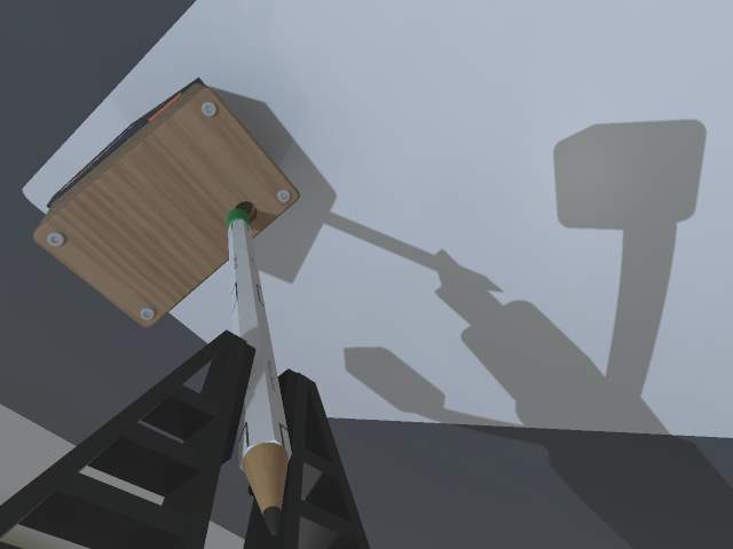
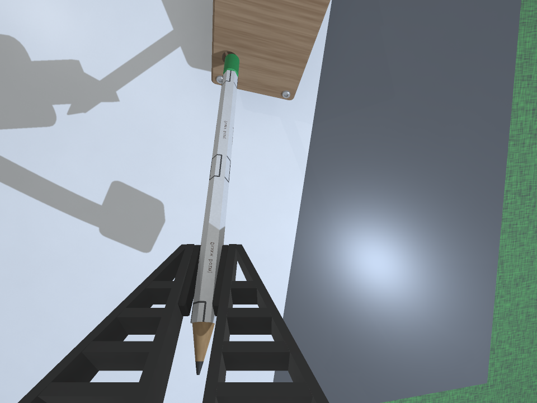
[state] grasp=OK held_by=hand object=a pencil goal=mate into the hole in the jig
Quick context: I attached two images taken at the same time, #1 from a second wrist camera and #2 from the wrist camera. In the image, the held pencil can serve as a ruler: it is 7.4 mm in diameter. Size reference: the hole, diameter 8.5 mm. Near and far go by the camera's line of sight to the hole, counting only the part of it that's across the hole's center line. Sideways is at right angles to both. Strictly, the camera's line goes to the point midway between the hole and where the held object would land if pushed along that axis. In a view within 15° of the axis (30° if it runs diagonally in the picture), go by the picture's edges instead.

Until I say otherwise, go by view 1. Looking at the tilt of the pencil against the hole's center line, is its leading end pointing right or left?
right
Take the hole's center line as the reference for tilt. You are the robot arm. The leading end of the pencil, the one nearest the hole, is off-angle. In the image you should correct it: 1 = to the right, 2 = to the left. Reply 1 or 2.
2
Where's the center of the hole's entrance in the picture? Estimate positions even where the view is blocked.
(245, 212)
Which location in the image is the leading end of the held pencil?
(237, 218)
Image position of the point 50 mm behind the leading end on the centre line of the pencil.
(243, 268)
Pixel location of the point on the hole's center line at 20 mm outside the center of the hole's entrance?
(255, 228)
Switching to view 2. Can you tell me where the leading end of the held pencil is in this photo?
(232, 59)
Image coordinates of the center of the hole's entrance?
(229, 58)
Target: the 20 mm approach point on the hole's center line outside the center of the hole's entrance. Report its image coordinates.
(224, 85)
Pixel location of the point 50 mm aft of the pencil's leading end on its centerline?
(224, 130)
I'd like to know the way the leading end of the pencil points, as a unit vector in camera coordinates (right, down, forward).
[0.00, -0.86, 0.51]
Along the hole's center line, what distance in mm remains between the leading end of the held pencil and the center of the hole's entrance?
4.0 mm
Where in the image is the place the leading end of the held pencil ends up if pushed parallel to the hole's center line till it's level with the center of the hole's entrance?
(233, 54)
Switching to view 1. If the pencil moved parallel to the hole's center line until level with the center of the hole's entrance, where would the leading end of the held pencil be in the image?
(236, 215)
